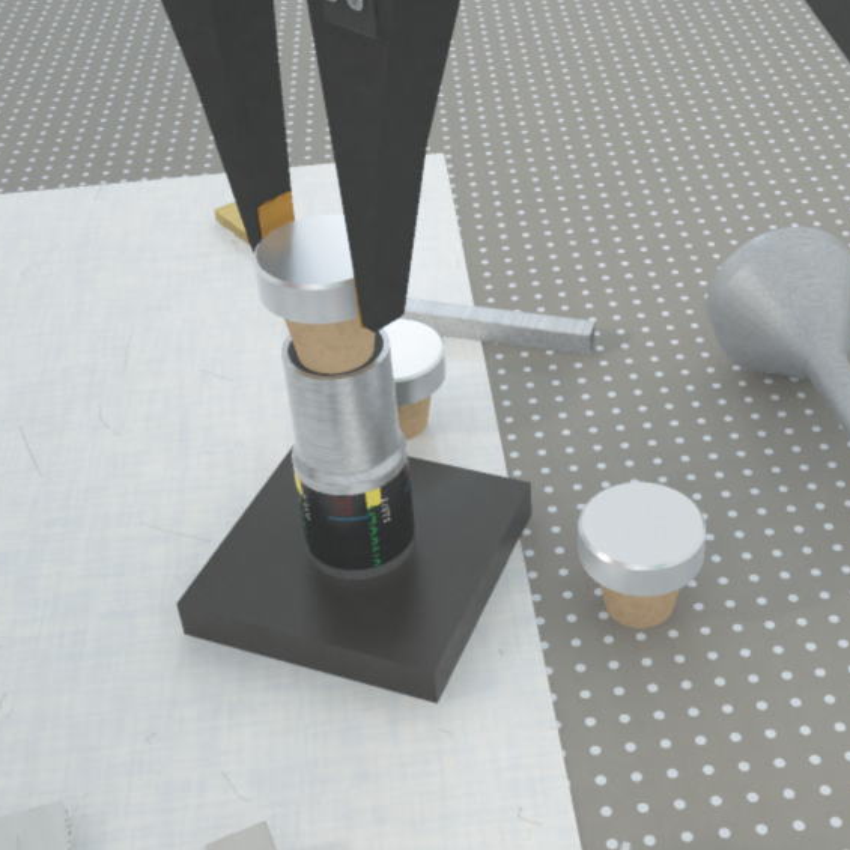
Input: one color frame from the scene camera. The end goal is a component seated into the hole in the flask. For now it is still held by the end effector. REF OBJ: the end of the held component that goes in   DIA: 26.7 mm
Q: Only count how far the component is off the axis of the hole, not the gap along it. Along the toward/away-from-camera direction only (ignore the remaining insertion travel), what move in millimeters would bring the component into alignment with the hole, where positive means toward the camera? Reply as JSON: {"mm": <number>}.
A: {"mm": -2.4}

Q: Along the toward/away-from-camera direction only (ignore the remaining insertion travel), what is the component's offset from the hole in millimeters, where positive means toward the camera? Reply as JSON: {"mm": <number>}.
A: {"mm": 2.4}

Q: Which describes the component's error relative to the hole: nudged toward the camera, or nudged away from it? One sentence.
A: It's nudged toward the camera.
